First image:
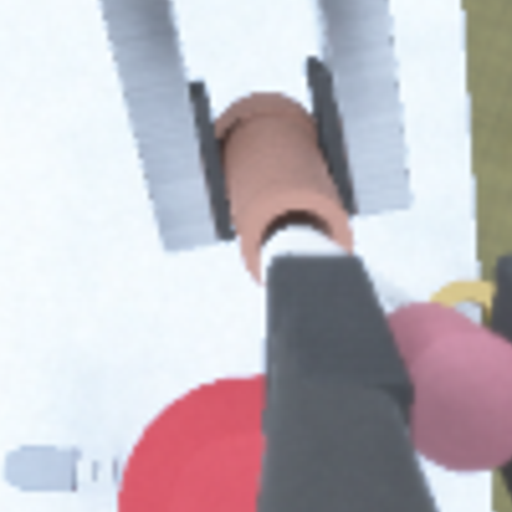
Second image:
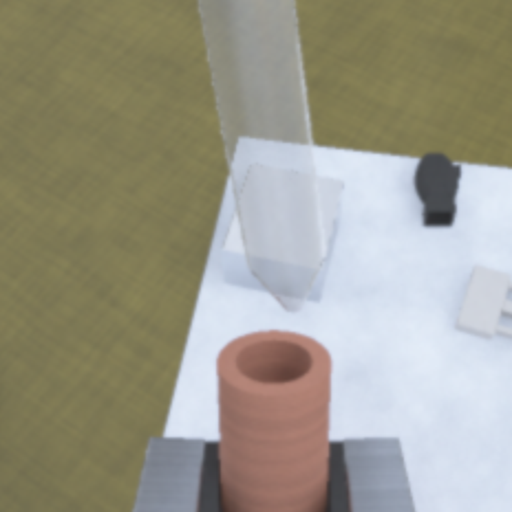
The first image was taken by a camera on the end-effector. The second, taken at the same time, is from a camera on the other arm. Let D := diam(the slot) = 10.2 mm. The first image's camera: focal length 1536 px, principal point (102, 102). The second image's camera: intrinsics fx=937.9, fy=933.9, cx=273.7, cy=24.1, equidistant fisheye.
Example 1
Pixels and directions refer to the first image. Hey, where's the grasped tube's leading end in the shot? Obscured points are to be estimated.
(284, 254)
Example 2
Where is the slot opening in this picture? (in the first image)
(297, 245)
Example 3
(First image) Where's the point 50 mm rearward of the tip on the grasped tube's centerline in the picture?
(390, 339)
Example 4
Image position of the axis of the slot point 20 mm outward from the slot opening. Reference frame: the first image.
(317, 307)
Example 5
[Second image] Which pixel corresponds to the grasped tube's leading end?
(293, 306)
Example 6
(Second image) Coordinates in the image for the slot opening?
(274, 361)
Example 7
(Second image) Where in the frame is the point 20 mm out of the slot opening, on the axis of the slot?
(274, 228)
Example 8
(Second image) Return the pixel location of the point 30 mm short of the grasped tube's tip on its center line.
(261, 100)
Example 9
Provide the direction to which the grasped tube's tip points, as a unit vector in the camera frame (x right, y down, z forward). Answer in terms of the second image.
[0.12, 0.89, 0.45]
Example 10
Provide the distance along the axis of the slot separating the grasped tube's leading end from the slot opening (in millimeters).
11.1 mm
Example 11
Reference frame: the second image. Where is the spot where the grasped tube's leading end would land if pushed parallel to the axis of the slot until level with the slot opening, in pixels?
(293, 377)
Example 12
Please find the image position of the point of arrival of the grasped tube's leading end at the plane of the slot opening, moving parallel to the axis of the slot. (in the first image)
(274, 222)
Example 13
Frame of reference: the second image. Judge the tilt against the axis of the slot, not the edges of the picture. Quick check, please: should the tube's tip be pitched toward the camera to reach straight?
Yes
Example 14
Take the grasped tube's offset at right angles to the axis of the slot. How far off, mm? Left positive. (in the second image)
-2.5 mm
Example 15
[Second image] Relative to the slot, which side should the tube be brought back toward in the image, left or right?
Left
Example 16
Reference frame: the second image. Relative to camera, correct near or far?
Far
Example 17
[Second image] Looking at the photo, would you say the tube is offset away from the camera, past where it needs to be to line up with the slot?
No
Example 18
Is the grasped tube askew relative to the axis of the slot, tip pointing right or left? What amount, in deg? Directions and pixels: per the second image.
Right, 7°
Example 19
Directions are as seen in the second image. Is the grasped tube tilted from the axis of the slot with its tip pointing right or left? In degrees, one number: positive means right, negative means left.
7
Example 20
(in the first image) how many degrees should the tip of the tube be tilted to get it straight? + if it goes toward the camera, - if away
+11°
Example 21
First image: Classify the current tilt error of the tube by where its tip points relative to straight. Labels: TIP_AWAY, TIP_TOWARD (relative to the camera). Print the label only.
TIP_AWAY
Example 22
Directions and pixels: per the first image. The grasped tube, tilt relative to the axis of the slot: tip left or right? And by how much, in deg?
Left, 8°
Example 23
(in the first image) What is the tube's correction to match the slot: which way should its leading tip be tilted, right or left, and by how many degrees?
Right, 8 degrees
